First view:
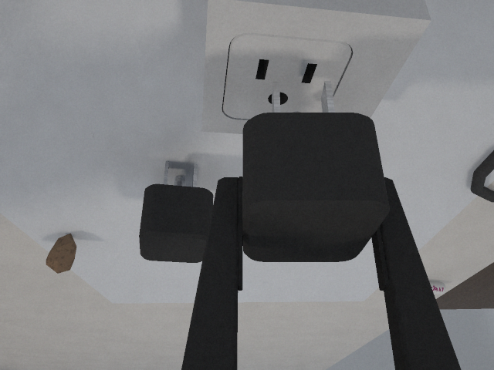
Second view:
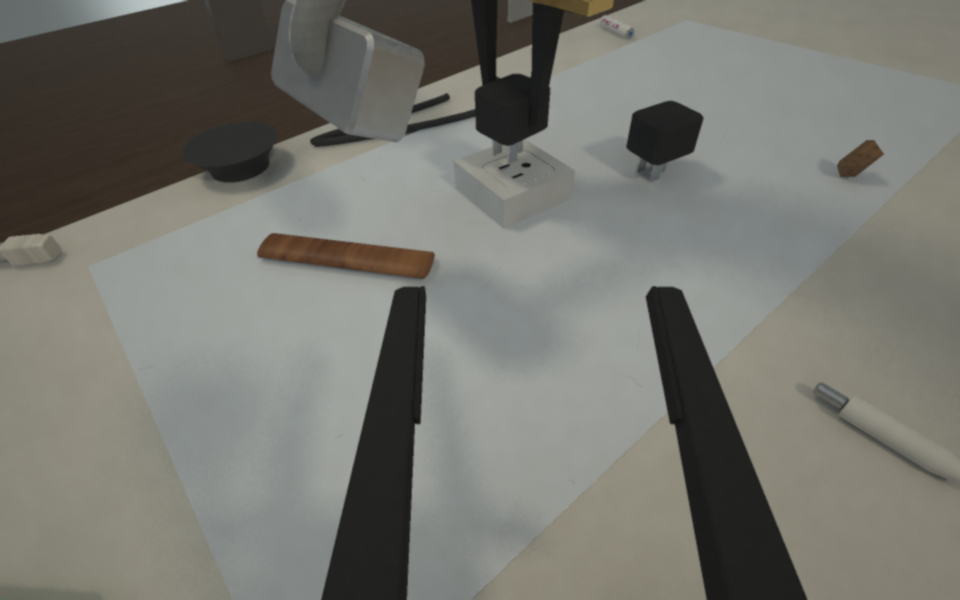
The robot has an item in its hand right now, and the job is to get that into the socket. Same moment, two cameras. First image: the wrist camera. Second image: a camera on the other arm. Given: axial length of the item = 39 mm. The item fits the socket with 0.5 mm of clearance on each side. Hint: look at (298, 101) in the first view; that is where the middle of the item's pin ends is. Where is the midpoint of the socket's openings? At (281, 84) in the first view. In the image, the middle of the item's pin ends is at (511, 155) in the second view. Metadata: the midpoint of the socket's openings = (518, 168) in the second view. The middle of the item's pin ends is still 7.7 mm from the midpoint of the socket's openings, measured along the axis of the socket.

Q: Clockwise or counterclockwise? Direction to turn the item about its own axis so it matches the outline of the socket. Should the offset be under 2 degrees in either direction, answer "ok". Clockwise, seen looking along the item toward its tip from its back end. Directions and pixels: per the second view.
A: Clockwise
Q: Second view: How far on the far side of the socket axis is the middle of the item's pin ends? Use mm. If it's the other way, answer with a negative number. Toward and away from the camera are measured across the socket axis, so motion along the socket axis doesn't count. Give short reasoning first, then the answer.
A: The second view: tip at (511, 155), socket at (518, 168)
The first view: tip at (298, 101), socket at (281, 84)
Let g be the gap along the axis, d the offset away from the second view's camera, and s the offset to the right in the second view
s ≈ -4.1 mm
In the second view it looks 7.3 mm out along the axis: 0.86 g + 0.51 d = 7.3
In the first view it looks 4.0 mm across the axis (right is positive): 0.63 d - 0.78 s = 4.0
Solving: g = 7.7 mm, d = 1.3 mm
Answer: 1.3
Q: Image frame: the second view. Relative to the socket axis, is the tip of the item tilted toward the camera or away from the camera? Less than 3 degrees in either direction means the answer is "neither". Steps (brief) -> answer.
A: If it were straight, the item would be seen about 61° from end-on
It's seen about 60° from end-on
Its back end leans 61 - 60 = 1° toward the camera, so its tip points away from the camera
Answer: neither
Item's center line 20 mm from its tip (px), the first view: (303, 166)
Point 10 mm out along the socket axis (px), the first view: (283, 113)
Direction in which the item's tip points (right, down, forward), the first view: [0.00, -0.88, 0.48]
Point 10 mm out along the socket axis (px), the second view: (518, 152)
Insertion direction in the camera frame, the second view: [0.05, 0.71, 0.70]
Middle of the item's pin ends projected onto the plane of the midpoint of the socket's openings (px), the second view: (510, 167)
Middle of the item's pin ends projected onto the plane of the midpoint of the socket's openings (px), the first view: (296, 79)
